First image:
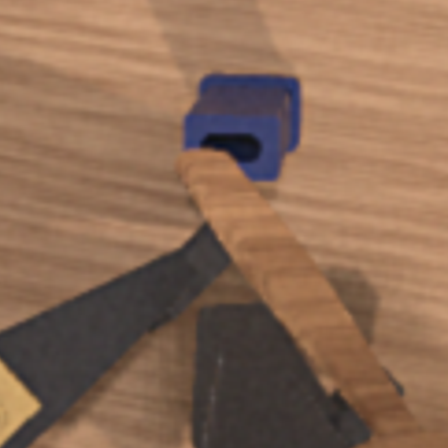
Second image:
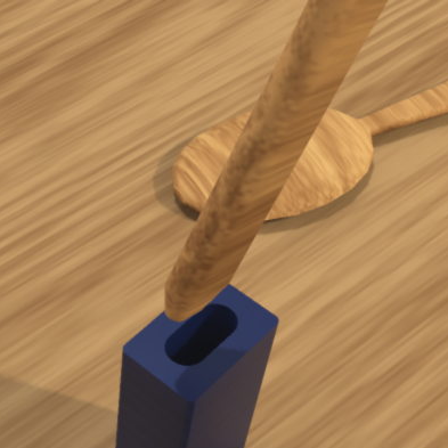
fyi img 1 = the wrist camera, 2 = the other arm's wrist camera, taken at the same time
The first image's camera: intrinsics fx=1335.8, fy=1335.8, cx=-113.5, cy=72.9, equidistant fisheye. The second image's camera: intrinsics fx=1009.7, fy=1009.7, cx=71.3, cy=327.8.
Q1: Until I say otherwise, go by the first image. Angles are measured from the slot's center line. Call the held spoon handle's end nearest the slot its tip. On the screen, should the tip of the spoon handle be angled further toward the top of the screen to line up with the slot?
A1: No
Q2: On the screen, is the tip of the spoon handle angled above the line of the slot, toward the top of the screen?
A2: Yes
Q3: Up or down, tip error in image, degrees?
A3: Up 5.2°
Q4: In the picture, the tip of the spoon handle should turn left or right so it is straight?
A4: right
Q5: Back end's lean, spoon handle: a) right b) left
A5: a
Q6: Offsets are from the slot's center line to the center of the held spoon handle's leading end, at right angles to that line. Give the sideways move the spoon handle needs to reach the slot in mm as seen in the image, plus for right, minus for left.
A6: +5 mm
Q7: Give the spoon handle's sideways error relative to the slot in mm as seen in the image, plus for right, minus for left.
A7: -5 mm
